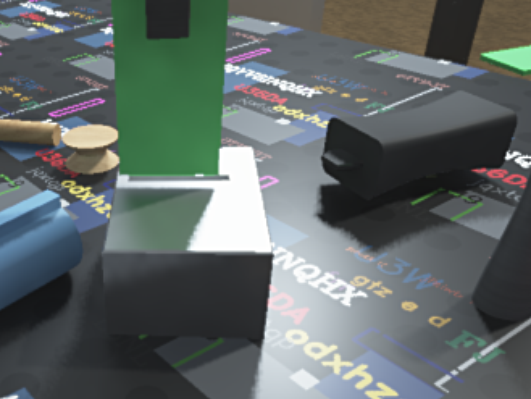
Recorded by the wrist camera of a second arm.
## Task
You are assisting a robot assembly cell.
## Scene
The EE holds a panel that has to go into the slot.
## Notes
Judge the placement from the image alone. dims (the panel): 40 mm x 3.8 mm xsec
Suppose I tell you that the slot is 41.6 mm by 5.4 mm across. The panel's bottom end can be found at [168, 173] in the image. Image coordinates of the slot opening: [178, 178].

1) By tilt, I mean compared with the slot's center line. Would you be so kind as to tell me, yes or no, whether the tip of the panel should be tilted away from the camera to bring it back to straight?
No
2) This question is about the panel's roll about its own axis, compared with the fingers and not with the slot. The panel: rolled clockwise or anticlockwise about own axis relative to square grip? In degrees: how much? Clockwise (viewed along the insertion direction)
0 degrees
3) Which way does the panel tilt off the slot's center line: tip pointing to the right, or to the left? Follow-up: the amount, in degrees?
0 degrees
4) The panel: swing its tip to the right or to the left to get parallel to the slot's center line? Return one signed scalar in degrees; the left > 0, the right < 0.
0
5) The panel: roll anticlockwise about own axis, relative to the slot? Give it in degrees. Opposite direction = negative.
0
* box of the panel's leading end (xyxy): [119, 170, 219, 175]
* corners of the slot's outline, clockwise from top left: [129, 175], [229, 174], [230, 180], [128, 181]
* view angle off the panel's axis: 61 degrees
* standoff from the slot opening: 4 mm
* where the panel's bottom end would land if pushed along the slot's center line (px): [168, 182]
